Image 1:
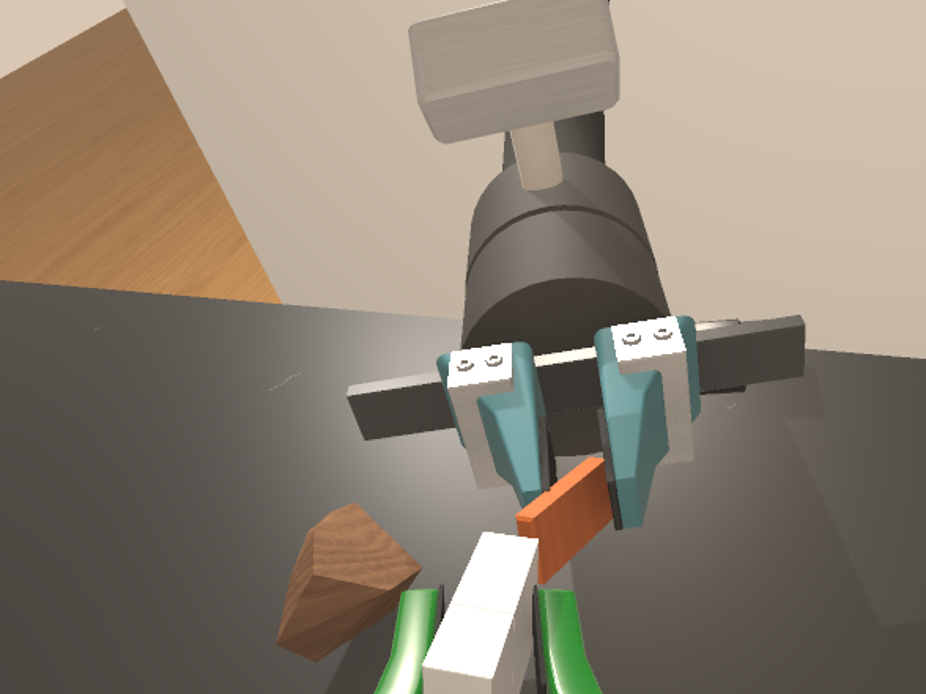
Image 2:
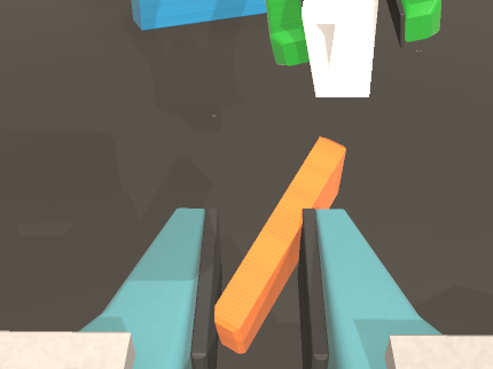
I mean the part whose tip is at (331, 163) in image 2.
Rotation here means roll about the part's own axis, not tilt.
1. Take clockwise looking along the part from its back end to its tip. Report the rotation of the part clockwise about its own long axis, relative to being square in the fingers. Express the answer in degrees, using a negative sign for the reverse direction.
-2
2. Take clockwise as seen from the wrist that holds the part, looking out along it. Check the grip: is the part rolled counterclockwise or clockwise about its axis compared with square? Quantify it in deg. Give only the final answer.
counterclockwise, 2 degrees
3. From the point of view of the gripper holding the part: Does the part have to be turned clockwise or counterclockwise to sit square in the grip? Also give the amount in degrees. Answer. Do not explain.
clockwise, 2 degrees
